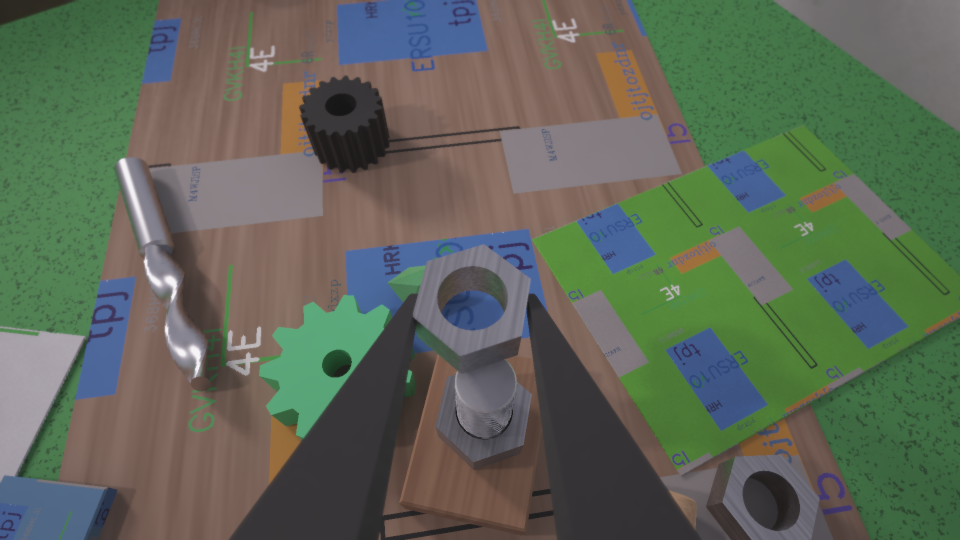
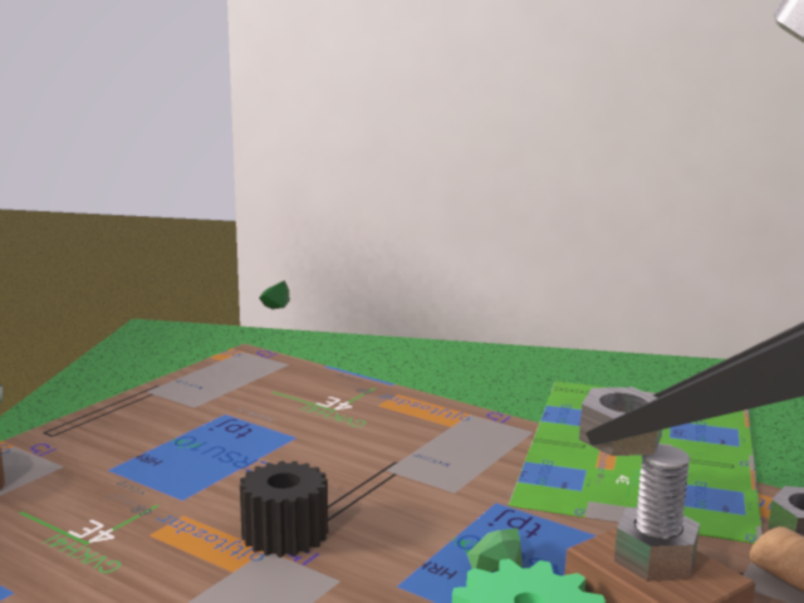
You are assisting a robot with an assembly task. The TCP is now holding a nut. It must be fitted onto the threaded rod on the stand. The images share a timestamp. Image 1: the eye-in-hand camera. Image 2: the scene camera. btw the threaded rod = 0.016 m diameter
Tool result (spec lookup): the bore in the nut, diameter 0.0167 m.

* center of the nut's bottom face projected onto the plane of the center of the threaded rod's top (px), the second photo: (619,443)
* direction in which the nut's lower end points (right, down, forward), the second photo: [-0.03, 0.95, 0.32]
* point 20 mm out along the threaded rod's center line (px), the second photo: (672,399)
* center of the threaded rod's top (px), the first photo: (485,381)
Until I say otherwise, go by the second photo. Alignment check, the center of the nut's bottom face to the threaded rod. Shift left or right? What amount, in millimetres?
right, 15.6 mm
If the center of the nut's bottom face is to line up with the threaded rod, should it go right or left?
right
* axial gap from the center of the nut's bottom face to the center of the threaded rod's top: 1.7 mm
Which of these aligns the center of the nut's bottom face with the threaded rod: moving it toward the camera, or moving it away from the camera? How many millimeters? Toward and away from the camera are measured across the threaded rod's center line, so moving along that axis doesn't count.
toward, 4.2 mm
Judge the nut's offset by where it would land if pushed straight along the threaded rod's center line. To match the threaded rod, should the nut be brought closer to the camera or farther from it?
Closer
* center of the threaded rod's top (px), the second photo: (666,454)
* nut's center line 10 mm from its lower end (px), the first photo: (472,303)
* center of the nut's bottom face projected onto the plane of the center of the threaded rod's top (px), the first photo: (472,322)
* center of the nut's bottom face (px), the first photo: (472,319)
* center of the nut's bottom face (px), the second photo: (620,438)
